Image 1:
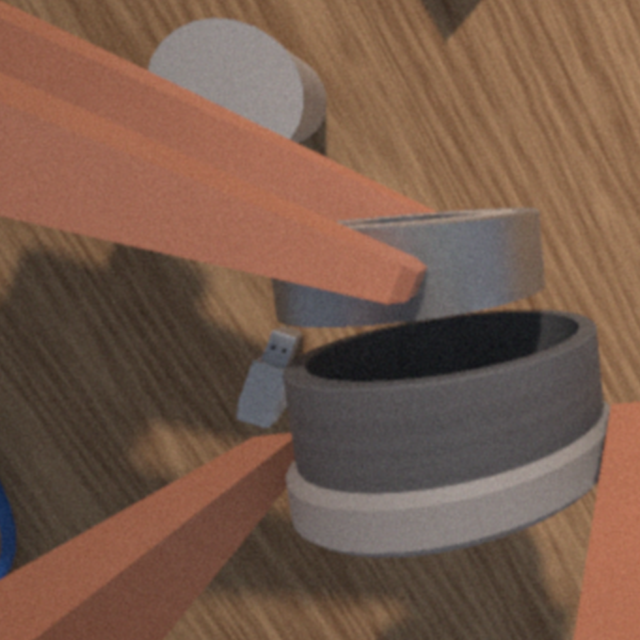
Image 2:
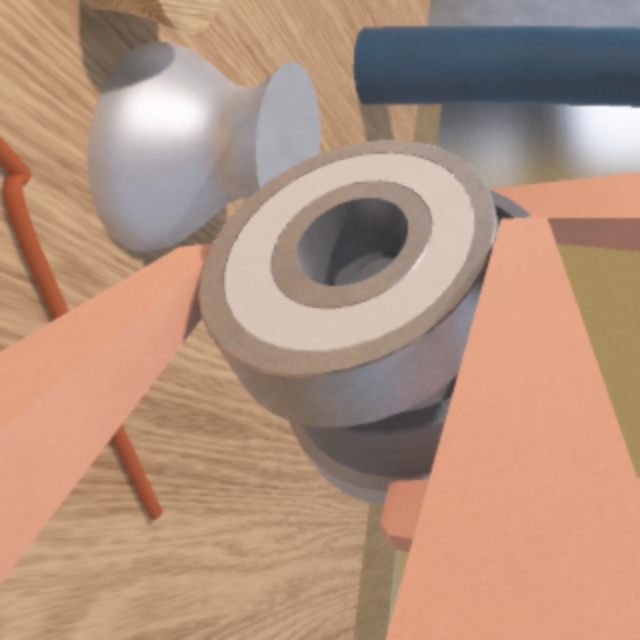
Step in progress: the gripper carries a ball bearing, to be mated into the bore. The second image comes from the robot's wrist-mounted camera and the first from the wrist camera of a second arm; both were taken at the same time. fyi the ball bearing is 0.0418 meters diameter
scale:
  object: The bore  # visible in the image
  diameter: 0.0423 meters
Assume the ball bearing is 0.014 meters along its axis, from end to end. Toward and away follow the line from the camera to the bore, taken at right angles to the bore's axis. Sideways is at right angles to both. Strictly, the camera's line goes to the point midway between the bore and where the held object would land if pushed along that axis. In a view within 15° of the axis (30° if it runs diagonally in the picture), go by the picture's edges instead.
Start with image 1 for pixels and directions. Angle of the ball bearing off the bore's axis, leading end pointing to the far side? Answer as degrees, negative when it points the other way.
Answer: -0.2

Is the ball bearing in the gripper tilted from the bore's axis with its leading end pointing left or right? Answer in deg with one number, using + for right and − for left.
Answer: -0.3

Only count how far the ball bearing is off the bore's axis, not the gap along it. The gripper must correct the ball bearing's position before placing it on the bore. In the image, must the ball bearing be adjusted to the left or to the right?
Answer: To the right

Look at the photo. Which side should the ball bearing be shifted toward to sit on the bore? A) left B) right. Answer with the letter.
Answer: B

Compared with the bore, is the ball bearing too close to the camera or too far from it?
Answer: Too far

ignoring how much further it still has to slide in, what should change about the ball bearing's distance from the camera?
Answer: make it closer

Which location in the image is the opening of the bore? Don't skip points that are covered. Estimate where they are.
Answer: (451, 340)

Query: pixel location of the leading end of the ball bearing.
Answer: (420, 298)

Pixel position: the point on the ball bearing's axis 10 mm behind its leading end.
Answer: (414, 240)

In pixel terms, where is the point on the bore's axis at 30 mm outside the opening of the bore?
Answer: (429, 160)

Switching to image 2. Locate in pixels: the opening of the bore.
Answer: (415, 288)

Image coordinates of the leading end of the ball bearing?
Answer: (374, 293)

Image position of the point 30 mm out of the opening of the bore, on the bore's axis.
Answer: (377, 168)

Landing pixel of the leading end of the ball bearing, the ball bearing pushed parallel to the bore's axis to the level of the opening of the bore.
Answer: (383, 317)

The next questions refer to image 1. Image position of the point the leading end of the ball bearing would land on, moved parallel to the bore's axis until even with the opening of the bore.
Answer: (425, 337)

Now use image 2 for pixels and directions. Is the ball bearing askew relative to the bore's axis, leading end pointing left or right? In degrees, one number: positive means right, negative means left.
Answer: 0.2
